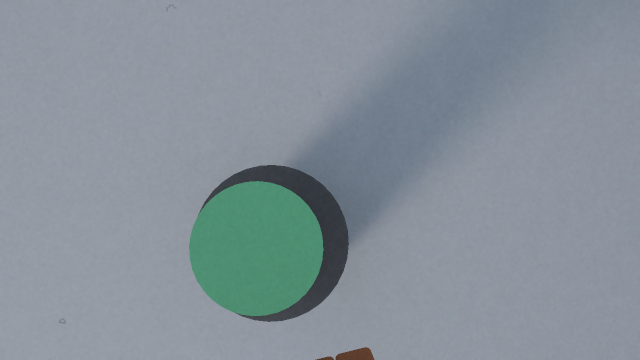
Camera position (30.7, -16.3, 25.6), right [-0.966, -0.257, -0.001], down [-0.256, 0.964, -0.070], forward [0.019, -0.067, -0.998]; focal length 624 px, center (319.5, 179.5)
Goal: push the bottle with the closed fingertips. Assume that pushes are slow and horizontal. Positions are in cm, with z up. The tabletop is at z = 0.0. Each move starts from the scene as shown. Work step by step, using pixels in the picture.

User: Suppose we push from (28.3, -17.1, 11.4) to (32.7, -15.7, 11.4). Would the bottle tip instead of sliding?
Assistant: Center of mass: (278, 239)
Path: (431, 216) to (231, 229)
The push is 11.4 cm up, and the edge of the base is 2.1 cm past the center of mass.
Tipping takes table friction over about 0.2, and most tables have more.
Answer: Yes.

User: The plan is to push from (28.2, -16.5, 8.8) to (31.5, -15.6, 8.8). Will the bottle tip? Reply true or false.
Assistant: Center of mass: (278, 239)
Path: (412, 241) to (286, 241)
The push is 8.8 cm up, and the edge of the base is 2.1 cm past the center of mass.
Tipping takes table friction over about 0.2, and most tables have more.
Answer: true
